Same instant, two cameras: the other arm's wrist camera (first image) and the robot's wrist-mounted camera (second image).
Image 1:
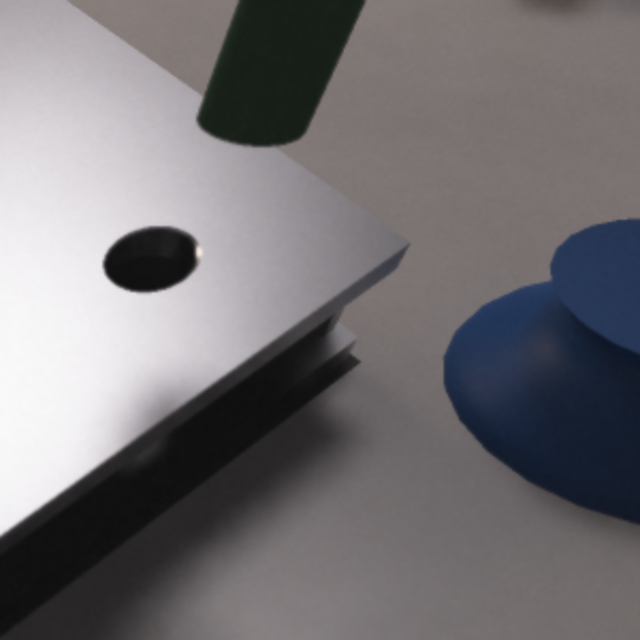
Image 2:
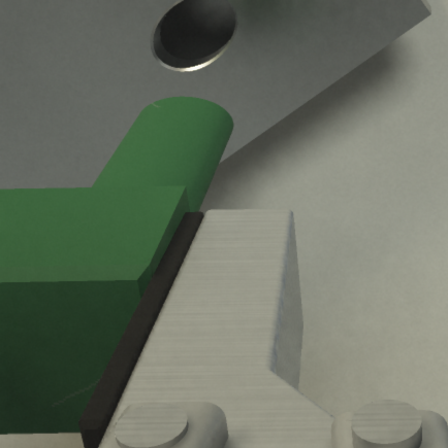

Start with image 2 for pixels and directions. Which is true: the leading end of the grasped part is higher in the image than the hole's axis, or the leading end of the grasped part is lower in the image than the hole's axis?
lower
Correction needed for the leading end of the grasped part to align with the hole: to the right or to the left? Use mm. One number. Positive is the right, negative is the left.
-3.8
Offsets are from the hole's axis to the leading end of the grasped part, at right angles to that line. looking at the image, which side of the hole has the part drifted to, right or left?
right
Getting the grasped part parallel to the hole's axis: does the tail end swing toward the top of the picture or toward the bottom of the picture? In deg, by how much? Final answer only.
2° up
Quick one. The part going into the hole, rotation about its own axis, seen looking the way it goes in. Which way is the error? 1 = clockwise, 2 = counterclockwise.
1
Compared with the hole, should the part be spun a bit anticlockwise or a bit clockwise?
anticlockwise
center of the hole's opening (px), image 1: (152, 258)
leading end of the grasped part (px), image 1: (252, 122)
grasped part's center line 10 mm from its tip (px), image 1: (281, 51)
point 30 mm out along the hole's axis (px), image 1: (215, 72)
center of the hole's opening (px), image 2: (193, 32)
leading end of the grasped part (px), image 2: (185, 124)
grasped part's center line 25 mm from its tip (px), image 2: (142, 204)
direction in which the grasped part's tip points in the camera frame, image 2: [-0.02, -0.50, 0.86]
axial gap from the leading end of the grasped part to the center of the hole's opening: 27.3 mm
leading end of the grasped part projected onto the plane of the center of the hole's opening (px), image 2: (220, 66)
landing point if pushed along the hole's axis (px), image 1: (188, 288)
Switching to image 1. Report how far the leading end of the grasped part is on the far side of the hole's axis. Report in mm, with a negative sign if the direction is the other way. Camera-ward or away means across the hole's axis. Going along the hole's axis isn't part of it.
-3.4
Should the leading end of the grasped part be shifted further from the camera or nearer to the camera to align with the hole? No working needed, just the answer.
further
